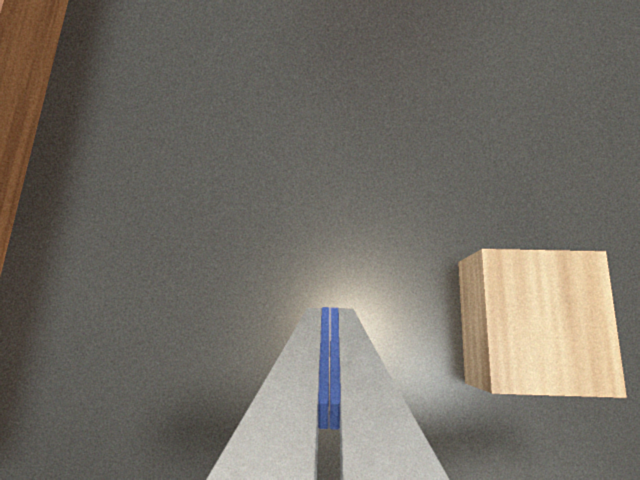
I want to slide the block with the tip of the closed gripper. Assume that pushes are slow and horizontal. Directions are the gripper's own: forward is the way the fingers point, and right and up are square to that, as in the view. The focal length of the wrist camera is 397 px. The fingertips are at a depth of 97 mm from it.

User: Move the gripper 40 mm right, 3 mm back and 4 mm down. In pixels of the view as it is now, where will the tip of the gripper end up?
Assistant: (499, 342)

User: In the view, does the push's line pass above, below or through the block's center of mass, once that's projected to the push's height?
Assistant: Below it

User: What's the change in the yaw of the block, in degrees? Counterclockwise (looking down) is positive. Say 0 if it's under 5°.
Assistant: 25

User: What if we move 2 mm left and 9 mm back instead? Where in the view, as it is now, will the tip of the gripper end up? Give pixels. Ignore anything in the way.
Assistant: (319, 342)
